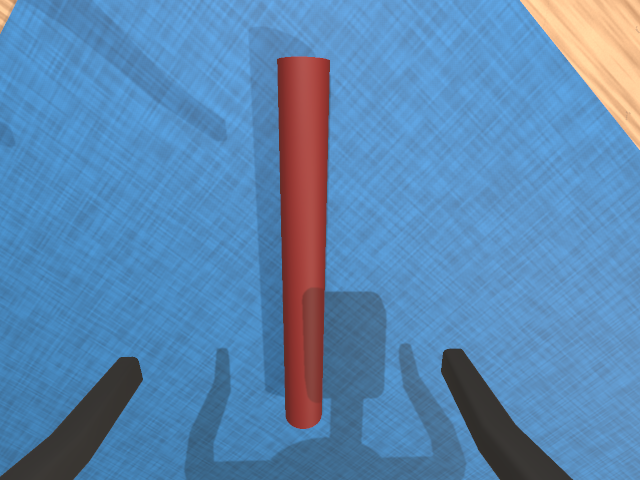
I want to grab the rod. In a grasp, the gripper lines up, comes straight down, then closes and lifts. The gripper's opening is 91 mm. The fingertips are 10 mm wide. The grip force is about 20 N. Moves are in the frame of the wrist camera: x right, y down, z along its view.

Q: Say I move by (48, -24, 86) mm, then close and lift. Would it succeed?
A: No

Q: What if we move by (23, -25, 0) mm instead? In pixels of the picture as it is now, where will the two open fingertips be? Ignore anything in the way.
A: (217, 288) and (518, 280)

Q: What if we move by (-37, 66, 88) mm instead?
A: (154, 431) and (319, 427)

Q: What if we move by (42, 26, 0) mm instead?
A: (278, 456) and (579, 449)

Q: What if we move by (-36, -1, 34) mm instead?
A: (93, 337) and (321, 331)

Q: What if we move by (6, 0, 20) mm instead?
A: (186, 349) and (440, 342)

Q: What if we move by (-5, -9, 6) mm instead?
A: (135, 334) and (421, 327)

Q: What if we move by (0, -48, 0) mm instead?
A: (140, 210) and (441, 202)

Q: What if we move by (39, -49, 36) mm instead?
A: (282, 215) and (507, 209)
